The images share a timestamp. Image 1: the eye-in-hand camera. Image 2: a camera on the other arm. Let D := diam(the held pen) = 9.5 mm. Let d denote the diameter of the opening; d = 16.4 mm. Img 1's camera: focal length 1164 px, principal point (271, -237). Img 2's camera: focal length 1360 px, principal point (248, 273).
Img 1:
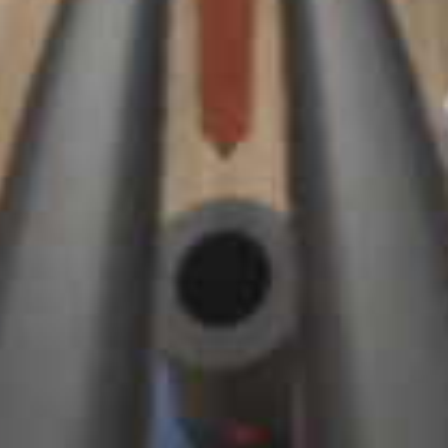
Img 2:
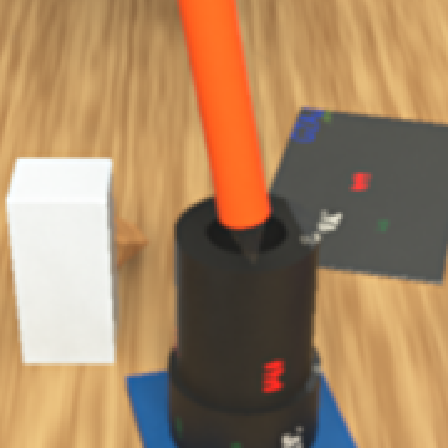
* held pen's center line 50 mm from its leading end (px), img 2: (210, 24)
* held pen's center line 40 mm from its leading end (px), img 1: (225, 21)
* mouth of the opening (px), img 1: (223, 277)
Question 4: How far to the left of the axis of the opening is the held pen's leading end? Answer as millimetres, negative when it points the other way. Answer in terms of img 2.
-1.4
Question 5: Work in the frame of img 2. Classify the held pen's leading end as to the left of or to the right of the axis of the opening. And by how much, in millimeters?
right, 1.4 mm
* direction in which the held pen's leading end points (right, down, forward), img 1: [-0.03, 0.76, 0.65]
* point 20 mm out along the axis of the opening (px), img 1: (203, 218)
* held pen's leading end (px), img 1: (224, 158)
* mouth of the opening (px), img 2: (246, 230)
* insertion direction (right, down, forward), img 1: [0.13, 0.75, 0.64]
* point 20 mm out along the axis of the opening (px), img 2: (248, 145)
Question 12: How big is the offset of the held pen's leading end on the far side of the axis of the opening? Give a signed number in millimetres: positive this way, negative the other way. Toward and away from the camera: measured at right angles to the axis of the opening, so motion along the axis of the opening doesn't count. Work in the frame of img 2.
-18.9
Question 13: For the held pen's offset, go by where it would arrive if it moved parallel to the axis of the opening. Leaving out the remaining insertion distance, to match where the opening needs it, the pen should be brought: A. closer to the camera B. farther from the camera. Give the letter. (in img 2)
B
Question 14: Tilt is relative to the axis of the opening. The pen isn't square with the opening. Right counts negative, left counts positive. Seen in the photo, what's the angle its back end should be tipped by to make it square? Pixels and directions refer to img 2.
-9°
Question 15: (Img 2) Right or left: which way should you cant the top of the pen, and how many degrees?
Right, 9 degrees
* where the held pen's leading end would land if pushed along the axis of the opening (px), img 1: (229, 174)
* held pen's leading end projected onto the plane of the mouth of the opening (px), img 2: (252, 285)
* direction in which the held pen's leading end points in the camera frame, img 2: [0.15, 0.80, 0.59]
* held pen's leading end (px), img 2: (253, 262)
